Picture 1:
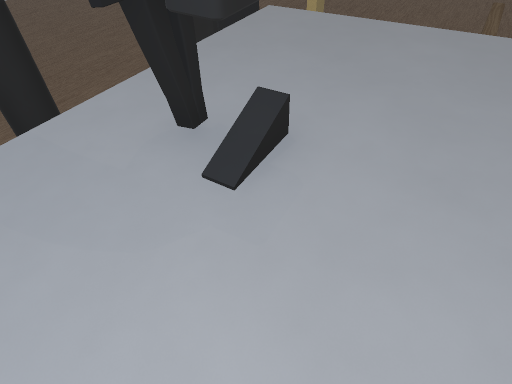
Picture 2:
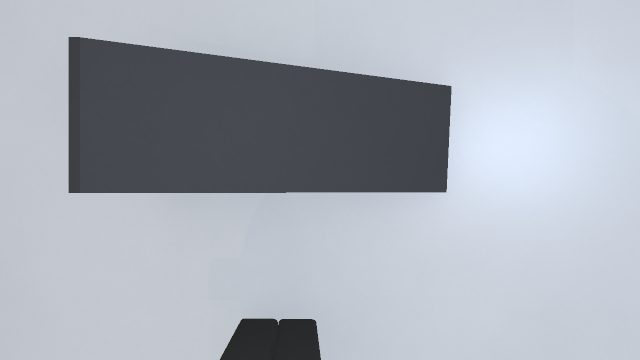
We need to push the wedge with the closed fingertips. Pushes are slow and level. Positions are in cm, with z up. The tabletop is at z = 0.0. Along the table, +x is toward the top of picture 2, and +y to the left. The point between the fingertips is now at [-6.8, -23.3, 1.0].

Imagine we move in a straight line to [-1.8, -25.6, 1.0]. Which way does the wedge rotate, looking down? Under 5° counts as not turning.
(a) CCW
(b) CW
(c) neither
a

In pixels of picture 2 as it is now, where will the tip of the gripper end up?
[374, 149]

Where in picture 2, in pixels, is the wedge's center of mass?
[250, 130]

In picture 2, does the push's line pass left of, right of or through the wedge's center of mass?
Right of it
